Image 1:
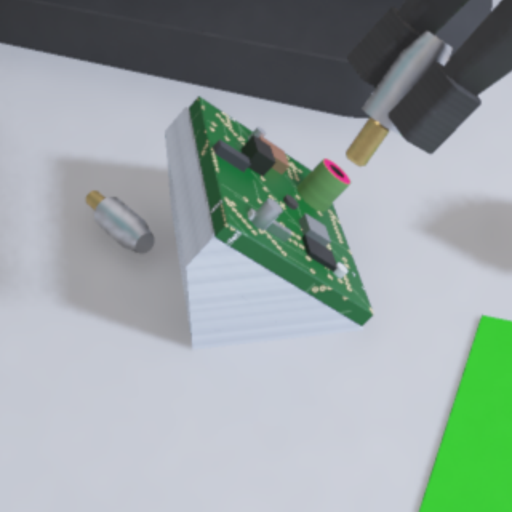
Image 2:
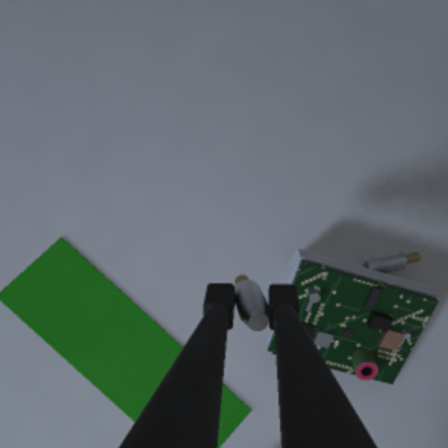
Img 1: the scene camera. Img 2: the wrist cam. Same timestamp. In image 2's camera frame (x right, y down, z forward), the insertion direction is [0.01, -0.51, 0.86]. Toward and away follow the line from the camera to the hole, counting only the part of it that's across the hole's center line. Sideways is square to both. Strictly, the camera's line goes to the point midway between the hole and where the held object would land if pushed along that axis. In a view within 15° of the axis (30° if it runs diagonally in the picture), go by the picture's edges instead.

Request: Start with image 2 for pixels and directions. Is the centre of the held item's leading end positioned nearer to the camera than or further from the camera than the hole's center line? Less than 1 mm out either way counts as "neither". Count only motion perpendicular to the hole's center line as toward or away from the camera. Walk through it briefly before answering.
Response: Image 2: tip at [241, 280], hole at [366, 371]
Image 1: tip at [353, 161], hole at [337, 171]
Let g be the gap along the axis, d the offset away from image 2's camera, and s the offset to the right in image 2
s ≈ -45.6 mm
In image 2 it looks -46.7 mm out along the axis: 0.61 g + 0.79 d + 0.12 s = -46.7
In image 1 it looks 4.0 mm out along the axis: 0.96 g + 0.24 d + 0.14 s = 4.0
Solving: g = 29.6 mm, d = -75.0 mm
So: Nearer

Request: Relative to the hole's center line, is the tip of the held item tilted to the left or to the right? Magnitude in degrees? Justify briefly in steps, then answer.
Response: Tip at [241, 280]
30 mm back along its center line: [256, 317]
If it were straight, that would be at [239, 318]
The difference has a component of 16.8 px to the right
At about 2.99 px/mm, that's 16.8 / 2.99 = 5.6 mm
Its tail end leans asin(5.6 / 30) = 11° that way, so its tip points to the left
So: Left, 11 degrees

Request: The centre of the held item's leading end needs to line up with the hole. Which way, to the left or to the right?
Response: Right
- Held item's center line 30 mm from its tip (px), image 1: [431, 50]
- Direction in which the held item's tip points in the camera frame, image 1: [-0.55, 0.82, 0.18]
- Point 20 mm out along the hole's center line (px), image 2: [375, 396]
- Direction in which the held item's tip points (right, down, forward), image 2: [-0.19, -0.50, 0.85]
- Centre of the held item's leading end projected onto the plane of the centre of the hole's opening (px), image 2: [243, 251]
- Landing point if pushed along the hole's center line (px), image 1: [267, 252]
